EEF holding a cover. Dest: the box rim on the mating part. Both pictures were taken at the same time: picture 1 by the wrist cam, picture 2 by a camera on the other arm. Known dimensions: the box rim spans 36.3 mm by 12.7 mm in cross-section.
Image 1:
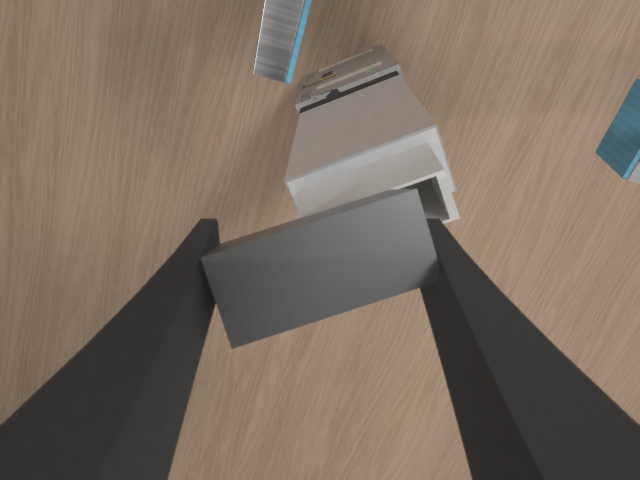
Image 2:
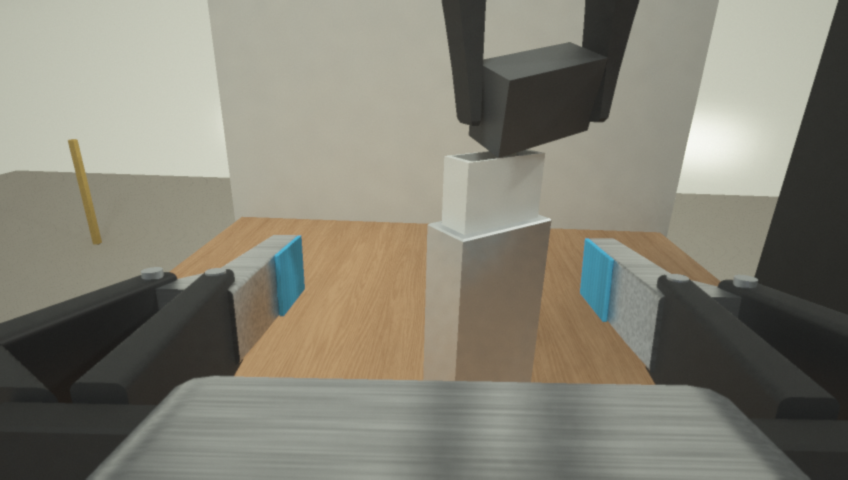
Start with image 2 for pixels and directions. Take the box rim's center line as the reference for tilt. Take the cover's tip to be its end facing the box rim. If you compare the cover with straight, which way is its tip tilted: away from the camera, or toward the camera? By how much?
Away from the camera, 19.6 degrees

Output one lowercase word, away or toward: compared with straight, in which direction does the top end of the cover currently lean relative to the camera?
toward

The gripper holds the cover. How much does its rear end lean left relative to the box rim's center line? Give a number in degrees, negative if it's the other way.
-3.7

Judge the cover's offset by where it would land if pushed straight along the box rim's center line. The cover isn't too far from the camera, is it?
Yes, it is.

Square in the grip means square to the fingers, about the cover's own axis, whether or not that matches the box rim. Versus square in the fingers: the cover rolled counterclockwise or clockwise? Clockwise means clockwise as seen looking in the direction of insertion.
counterclockwise

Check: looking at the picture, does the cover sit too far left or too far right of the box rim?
Too far right

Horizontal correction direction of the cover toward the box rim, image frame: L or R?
L

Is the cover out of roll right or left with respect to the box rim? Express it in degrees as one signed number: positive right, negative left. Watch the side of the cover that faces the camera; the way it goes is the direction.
-4.3

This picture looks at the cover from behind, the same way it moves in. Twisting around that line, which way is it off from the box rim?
Clockwise.
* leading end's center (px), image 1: x=315, y=253
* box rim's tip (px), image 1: x=377, y=220
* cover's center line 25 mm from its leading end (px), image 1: x=323, y=267
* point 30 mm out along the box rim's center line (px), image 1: x=389, y=280
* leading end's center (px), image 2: x=528, y=133
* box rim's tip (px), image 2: x=496, y=154
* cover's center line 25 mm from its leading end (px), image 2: x=541, y=65
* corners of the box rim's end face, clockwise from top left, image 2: x=444, y=156, x=519, y=147, x=545, y=152, x=468, y=162
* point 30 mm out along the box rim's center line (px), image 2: x=503, y=63
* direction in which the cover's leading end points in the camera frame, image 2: [-0.02, 0.76, 0.65]
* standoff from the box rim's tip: 6.2 mm
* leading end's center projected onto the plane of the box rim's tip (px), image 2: x=527, y=150
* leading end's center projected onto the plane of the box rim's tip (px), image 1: x=316, y=242
